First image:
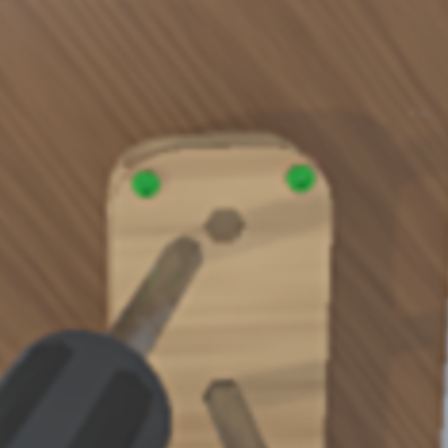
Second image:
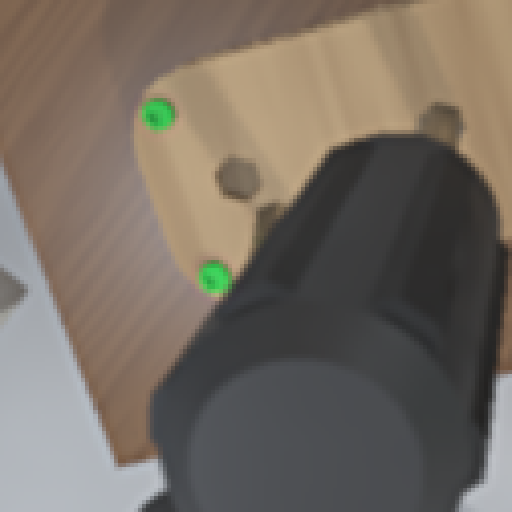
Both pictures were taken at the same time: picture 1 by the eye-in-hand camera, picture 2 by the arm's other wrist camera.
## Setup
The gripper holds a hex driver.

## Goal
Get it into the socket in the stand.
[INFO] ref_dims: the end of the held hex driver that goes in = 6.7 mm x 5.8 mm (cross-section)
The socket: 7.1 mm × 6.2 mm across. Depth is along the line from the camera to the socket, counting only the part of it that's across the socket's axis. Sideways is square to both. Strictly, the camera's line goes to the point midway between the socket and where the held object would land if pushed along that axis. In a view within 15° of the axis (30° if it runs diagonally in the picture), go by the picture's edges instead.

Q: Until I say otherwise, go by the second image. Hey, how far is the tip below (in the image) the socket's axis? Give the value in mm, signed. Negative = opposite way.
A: 5.5
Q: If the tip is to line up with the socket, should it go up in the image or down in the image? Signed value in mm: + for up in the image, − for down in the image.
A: 5.5
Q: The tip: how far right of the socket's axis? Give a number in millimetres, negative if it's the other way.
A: 5.7
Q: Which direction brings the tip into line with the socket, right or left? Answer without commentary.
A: left
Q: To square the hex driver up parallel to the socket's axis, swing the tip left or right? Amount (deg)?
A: Unclear from this view: probably between 7.0° left and 56.0° right. A closer look or another angle would help.
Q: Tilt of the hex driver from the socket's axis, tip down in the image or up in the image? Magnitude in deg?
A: Can't tell exactly from this view: probably between 53.0° up and 9.0° down. I'd look again from closer, or from another side.
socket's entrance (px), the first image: [224, 226]
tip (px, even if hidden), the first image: [185, 252]
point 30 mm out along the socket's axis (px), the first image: [263, 289]
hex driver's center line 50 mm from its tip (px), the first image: [113, 368]
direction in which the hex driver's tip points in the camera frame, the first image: [0.34, -0.24, 0.91]
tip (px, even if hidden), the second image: [276, 217]
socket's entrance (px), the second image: [238, 179]
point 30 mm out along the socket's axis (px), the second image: [186, 235]
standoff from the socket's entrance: 1.1 mm
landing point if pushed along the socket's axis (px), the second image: [278, 215]
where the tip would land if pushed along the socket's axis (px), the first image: [184, 250]
